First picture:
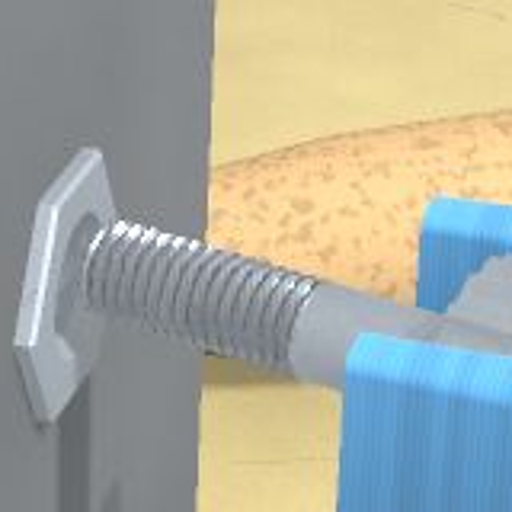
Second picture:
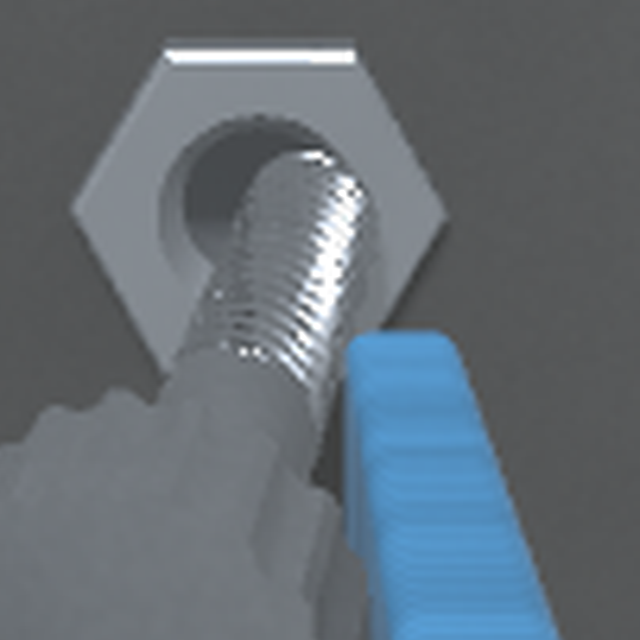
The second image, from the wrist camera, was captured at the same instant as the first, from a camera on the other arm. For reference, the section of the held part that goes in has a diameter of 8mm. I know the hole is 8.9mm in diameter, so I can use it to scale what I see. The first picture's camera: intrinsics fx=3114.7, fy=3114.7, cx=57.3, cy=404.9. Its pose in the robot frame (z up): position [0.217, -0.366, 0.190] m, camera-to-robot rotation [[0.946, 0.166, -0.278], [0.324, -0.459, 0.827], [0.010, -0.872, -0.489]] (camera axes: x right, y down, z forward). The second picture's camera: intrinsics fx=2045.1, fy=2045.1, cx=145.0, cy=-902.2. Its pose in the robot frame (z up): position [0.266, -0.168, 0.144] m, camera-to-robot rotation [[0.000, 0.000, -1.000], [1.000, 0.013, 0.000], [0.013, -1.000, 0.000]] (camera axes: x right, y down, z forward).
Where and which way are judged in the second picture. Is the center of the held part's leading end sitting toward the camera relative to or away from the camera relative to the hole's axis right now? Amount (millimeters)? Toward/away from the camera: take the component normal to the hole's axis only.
toward, 0.2 mm
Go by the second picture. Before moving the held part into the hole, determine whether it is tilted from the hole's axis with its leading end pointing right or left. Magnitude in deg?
right, 15°
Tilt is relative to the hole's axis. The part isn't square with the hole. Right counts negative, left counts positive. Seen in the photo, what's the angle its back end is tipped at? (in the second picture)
15°
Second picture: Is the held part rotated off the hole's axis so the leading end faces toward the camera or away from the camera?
away
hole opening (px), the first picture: (79, 286)
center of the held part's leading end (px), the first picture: (104, 265)
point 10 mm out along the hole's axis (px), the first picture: (202, 306)
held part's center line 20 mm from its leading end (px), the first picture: (326, 333)
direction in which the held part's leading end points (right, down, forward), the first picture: [-0.83, -0.28, 0.49]
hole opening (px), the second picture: (259, 217)
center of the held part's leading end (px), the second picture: (312, 218)
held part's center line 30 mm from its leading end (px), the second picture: (180, 584)
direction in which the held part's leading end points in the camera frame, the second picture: [0.27, 0.01, 0.96]
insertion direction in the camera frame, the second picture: [0.00, 0.00, 1.00]
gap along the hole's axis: 1.1 mm
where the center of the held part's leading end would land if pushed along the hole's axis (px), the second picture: (310, 207)
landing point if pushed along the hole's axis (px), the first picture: (91, 263)
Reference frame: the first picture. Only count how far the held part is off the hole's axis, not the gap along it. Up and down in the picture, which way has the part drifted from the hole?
Up
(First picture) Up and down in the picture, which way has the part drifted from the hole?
Up
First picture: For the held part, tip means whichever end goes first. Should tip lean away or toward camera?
toward
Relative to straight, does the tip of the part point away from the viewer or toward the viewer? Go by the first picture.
away
